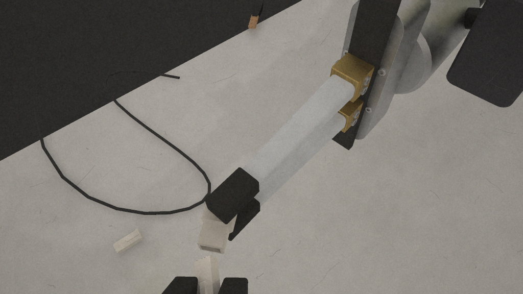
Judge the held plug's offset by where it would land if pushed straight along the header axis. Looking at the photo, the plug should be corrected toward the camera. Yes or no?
No

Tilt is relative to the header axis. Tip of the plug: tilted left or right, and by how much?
Left by 20°

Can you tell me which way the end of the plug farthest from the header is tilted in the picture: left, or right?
Right

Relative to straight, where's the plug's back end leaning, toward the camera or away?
It's leaning toward the camera.

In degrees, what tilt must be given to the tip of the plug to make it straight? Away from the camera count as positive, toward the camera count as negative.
-5°

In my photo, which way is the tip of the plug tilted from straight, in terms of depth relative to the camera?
Away from the camera

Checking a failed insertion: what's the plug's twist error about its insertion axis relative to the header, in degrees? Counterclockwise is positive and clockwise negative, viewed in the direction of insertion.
32°

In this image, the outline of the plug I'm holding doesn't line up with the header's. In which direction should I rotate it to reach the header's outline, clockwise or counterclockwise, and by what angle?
Clockwise, 32°.

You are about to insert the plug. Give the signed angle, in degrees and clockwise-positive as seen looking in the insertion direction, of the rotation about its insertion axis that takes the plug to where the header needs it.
+32°

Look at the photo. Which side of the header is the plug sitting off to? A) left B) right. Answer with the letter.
A
